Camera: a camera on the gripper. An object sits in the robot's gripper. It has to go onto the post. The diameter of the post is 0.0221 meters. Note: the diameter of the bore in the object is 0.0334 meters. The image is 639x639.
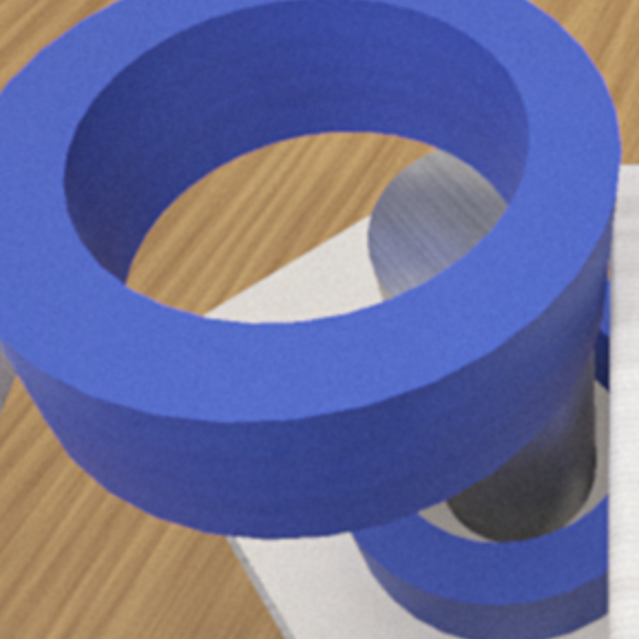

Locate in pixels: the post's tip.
x=479, y=225

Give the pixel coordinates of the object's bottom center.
x=331, y=270

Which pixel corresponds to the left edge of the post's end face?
x=368, y=254

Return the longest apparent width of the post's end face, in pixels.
224

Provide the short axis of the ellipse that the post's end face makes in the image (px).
179

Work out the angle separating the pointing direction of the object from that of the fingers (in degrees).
94.2

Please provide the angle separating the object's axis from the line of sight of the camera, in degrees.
38.4

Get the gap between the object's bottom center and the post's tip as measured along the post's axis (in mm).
9.0

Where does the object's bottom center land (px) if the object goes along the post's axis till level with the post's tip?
x=351, y=323

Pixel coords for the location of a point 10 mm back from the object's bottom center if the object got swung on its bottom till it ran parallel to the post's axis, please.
x=305, y=199

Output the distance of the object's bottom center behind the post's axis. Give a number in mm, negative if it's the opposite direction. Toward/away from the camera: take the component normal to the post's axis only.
-7.1

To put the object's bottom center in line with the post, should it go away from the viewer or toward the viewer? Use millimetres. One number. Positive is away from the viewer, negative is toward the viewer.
7.1

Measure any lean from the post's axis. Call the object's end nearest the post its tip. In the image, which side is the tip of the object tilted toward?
Left

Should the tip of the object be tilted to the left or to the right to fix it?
The tip should be tilted to the right.

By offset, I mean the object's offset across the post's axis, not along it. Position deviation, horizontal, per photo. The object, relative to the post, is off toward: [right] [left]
Left

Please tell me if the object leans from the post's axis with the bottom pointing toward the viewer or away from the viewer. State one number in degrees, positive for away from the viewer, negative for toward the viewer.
-2.6

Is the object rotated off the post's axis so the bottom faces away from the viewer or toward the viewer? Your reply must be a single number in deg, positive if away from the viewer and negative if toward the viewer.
-2.6

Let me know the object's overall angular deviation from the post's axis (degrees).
5.9
